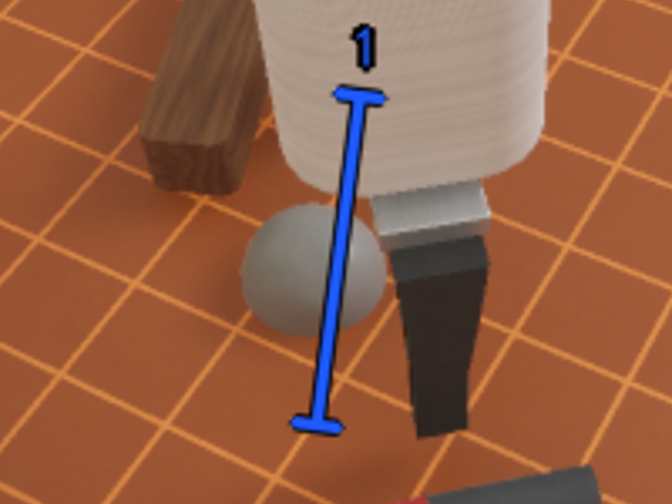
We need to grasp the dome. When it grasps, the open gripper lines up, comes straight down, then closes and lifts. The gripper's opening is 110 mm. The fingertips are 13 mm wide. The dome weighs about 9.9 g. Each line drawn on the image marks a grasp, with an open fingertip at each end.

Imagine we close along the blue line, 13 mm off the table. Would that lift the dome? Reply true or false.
false
